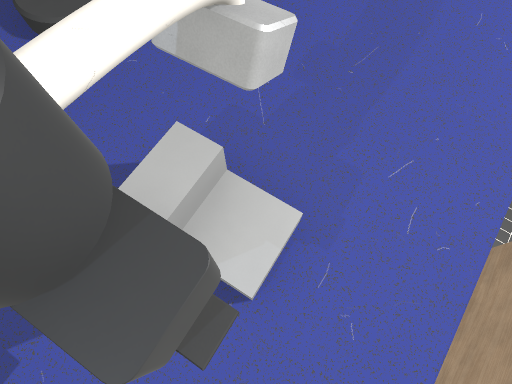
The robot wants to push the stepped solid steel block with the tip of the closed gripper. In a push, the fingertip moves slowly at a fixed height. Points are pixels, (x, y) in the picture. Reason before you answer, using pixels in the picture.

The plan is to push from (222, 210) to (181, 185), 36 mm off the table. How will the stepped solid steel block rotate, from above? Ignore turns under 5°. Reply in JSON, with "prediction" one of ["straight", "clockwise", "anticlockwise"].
Center of mass: (201, 205)
The line of the push goes through the center of mass.
That leaves almost no lever to turn it.
Answer: {"prediction": "straight"}
